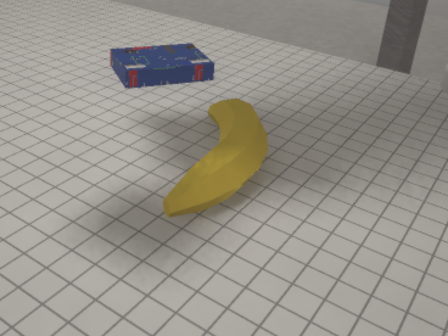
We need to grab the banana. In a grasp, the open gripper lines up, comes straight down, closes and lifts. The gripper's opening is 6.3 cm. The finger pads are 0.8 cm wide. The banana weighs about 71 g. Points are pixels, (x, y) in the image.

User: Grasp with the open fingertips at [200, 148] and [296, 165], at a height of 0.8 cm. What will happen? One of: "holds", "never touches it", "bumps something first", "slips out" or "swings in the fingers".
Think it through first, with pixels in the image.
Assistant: Way in: clear.
The fingers overlap it by 2.0 cm from their tips.
Width at the pads: 3.2 cm
Once gripped, the pads press on it head-on.
Weight: about 71 g
Center of mass: [231, 146], 0.8 cm horizontally from the middle of where it's gripped
The pads can hold that.
Answer: holds
